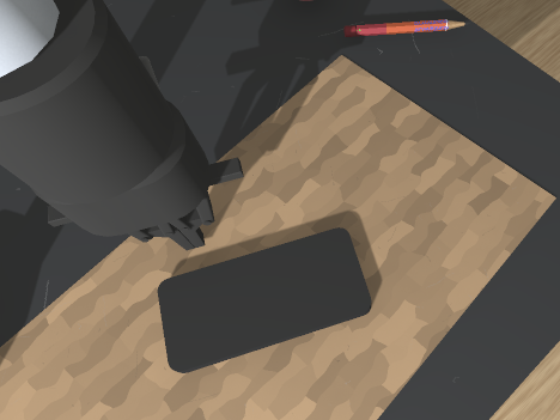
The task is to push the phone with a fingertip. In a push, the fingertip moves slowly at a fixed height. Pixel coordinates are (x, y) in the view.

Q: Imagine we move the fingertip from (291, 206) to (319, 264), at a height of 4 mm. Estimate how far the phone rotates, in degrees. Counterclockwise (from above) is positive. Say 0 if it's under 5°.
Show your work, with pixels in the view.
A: In the view, it goes mostly down.
The center of mass is at (265, 296).
The push's line passes right of the center of mass.
Pushing down, right of the center of mass, turns it clockwise.
Answer: -17
